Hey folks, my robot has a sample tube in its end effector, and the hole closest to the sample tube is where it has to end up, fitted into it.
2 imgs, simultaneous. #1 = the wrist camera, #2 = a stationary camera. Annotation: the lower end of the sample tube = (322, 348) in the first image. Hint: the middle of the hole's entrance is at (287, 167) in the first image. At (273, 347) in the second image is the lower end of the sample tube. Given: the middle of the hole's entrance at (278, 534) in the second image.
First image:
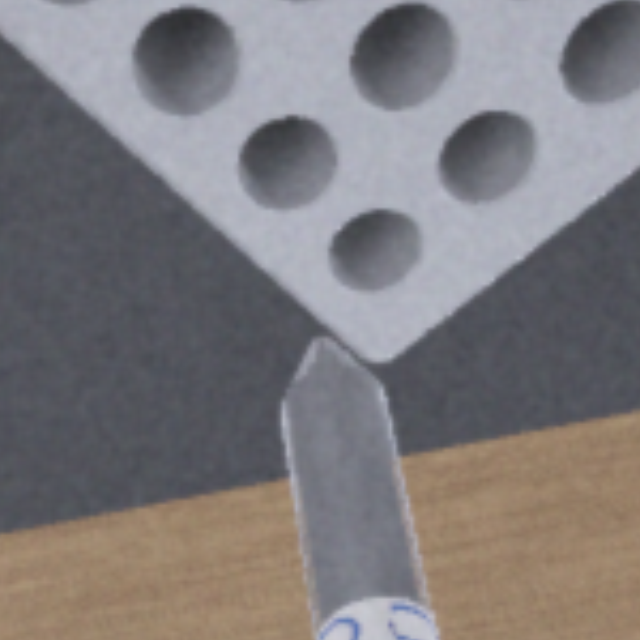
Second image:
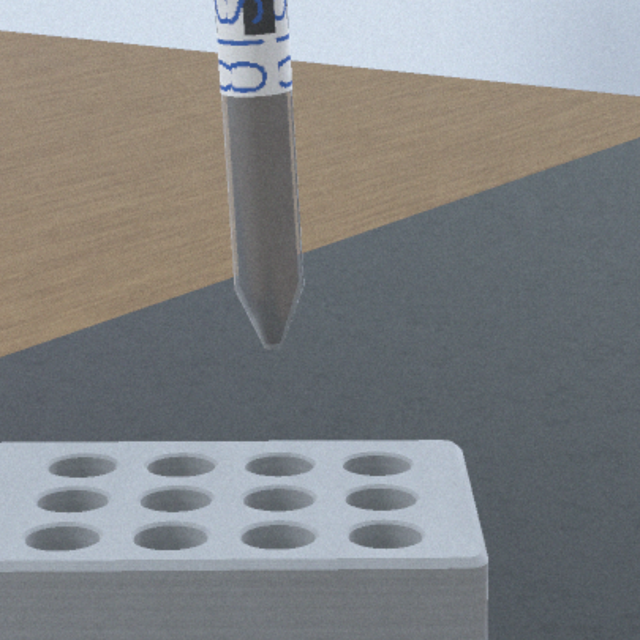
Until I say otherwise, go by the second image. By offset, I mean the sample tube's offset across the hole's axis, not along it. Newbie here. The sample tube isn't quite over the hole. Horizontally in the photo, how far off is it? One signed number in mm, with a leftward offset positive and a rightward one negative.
+0.7 mm
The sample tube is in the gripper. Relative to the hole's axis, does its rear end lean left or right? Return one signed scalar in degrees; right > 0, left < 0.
-3
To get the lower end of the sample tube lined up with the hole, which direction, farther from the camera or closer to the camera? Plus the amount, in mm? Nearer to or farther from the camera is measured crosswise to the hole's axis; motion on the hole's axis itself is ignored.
0.7 mm farther
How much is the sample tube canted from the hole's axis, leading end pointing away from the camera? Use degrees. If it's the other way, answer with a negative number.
0
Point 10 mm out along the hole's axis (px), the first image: (299, 217)
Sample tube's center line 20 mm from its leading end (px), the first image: (344, 468)
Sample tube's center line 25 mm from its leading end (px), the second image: (263, 202)
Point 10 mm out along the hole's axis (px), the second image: (277, 479)
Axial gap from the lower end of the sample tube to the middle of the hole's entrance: 33.8 mm
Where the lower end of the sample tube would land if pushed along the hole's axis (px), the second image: (273, 536)
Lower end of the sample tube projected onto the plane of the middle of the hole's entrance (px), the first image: (280, 167)
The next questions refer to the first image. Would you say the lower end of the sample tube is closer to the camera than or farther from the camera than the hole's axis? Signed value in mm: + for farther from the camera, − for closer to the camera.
-0.3
